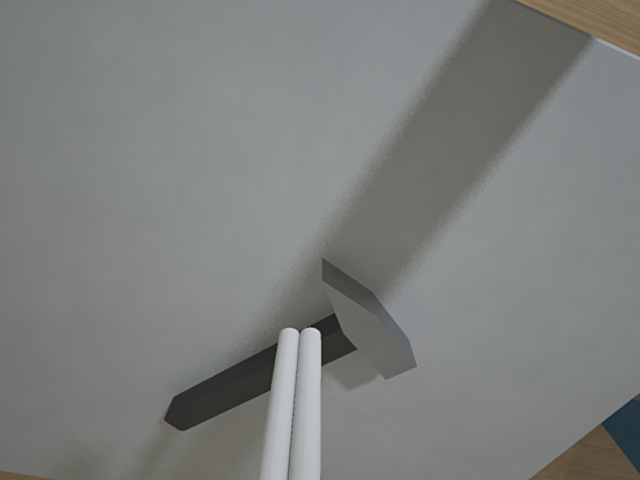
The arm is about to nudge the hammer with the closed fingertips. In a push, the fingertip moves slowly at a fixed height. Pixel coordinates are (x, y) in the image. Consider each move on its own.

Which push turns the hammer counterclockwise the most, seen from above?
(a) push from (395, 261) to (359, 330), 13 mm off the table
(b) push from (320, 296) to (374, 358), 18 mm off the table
(b)
